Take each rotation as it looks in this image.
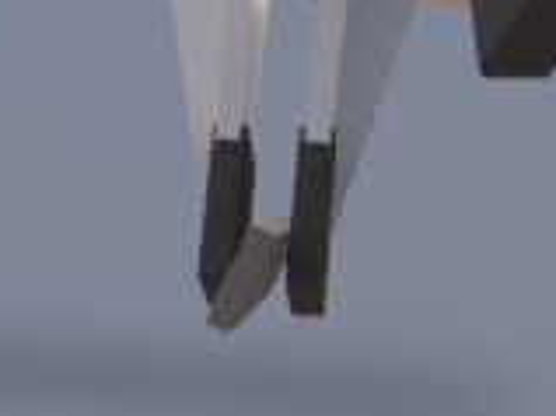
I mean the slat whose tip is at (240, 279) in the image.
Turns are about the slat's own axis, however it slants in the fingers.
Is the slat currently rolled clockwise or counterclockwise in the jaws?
clockwise

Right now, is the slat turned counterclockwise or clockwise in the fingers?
clockwise
